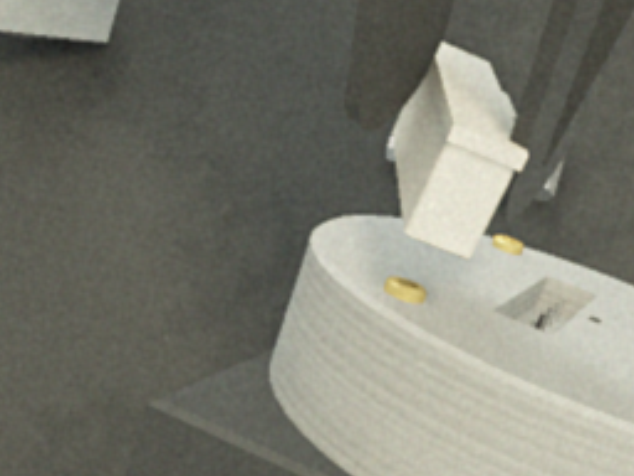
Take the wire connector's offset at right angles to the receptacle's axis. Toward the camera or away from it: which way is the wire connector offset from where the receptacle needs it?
Toward
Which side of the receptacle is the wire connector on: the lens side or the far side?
the lens side
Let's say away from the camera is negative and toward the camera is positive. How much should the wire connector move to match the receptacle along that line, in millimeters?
-24.4 mm
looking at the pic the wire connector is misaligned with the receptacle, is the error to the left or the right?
to the left
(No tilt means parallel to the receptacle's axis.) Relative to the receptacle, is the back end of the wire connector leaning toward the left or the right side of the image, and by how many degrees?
Toward the right side, 6 degrees
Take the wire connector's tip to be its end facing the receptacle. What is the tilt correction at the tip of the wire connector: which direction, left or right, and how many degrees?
Right, 6°
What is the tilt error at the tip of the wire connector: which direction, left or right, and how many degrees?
Left, 6°
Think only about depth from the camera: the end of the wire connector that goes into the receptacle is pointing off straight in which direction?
Away from the camera
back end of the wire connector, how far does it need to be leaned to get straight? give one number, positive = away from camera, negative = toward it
+8°
